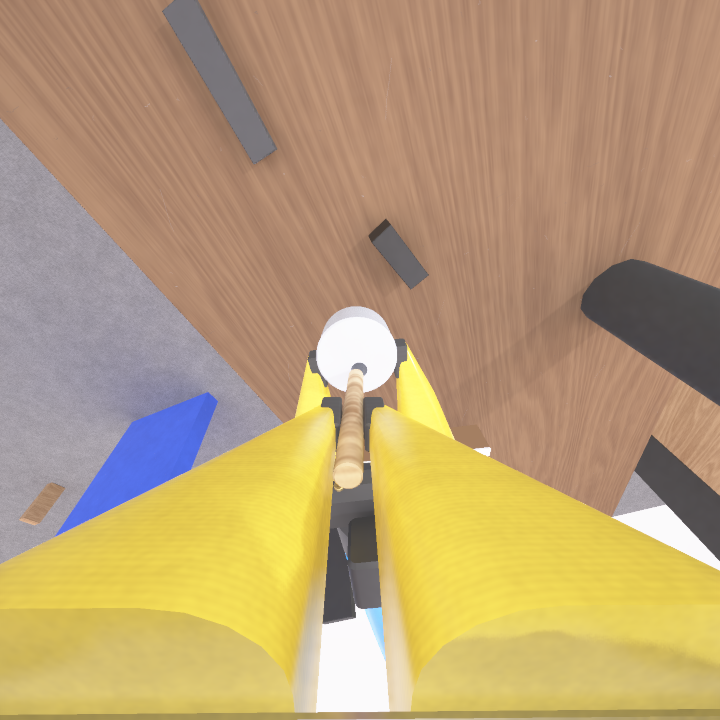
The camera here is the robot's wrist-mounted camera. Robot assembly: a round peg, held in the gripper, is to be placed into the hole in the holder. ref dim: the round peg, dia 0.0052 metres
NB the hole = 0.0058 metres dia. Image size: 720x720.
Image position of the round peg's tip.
(356, 375)
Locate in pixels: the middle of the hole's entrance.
(359, 370)
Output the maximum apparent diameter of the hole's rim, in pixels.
17
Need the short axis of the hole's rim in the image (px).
15
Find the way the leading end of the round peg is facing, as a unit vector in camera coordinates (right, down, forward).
[0.03, -0.27, 0.96]
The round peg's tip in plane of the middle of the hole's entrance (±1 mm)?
Yes
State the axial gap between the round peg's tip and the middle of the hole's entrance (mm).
0.4
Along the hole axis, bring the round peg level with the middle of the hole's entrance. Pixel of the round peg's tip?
(355, 375)
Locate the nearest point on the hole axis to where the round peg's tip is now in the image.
(359, 370)
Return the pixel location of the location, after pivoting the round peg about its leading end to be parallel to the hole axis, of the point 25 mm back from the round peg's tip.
(357, 413)
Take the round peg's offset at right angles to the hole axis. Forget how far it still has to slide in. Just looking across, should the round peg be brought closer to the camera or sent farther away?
closer
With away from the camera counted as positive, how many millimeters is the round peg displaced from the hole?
1.9 mm
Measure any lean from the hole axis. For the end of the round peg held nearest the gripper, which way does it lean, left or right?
left
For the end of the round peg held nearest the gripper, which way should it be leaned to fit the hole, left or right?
right
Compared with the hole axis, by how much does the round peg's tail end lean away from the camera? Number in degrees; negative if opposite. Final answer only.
-5
